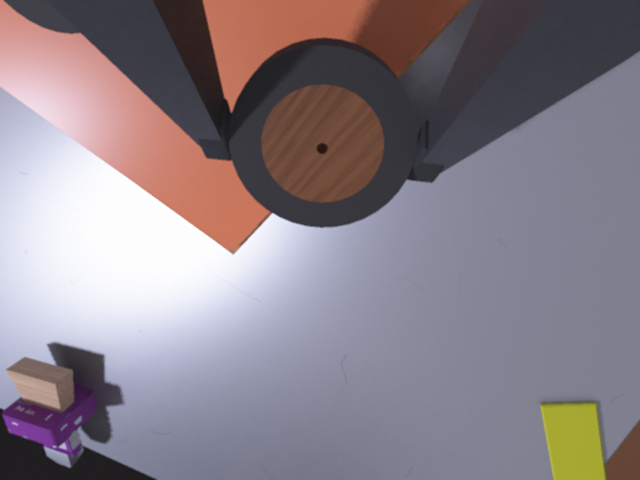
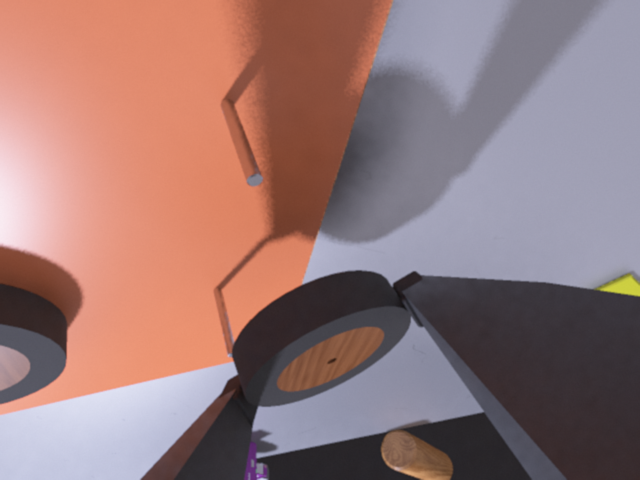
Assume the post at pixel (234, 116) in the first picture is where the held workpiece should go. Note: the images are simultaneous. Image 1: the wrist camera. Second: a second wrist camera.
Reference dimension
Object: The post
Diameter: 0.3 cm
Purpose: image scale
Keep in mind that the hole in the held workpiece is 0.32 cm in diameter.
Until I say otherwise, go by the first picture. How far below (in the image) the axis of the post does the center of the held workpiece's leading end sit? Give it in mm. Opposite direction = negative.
3
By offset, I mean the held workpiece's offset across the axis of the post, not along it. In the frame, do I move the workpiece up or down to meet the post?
up
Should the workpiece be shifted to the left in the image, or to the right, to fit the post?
It should be shifted to the left.
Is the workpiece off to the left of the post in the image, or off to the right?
It's off to the right.
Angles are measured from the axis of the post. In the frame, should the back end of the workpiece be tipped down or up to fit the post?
up
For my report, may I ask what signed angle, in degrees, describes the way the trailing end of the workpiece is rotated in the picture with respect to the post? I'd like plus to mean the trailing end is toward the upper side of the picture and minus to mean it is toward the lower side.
-2°
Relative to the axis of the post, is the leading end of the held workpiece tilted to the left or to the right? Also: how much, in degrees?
5° left
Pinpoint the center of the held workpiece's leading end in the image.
x=323, y=132
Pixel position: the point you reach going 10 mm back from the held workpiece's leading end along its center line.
x=322, y=144
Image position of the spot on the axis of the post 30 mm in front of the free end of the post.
x=200, y=148
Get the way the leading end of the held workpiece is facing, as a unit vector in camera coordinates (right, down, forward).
[0.04, -0.57, 0.82]
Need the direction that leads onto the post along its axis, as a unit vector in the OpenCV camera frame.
[0.12, -0.54, 0.84]
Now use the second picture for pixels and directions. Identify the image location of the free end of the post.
x=232, y=355
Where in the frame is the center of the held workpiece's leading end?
x=314, y=323
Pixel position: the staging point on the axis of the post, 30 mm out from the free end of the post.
x=255, y=454
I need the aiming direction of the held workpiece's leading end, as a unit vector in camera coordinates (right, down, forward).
[-0.41, -0.73, 0.55]
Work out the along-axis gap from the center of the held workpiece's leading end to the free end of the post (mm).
3
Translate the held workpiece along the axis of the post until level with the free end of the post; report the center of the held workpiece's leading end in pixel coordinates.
x=311, y=316
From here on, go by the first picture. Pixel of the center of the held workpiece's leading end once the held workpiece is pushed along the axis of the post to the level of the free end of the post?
x=324, y=130
